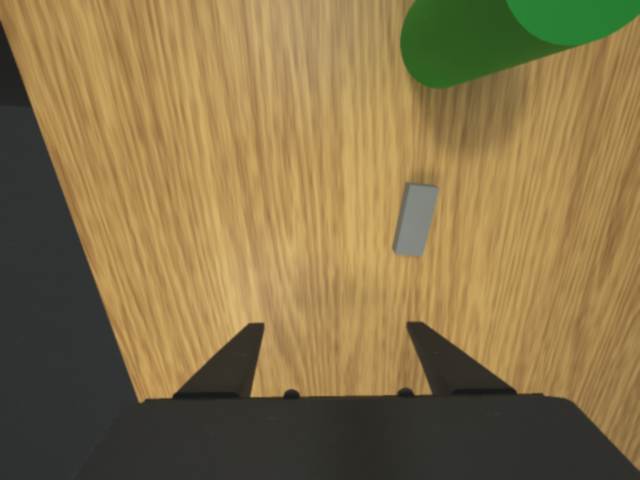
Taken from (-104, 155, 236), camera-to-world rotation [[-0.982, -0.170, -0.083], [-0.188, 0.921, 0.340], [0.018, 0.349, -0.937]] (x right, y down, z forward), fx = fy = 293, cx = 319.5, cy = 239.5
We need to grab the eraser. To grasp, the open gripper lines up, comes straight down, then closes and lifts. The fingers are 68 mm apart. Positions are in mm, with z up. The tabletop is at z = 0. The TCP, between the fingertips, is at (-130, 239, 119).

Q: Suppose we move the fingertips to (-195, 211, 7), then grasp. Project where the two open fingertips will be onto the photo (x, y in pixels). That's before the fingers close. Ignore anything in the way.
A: (369, 224) and (452, 223)

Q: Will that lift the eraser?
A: Yes
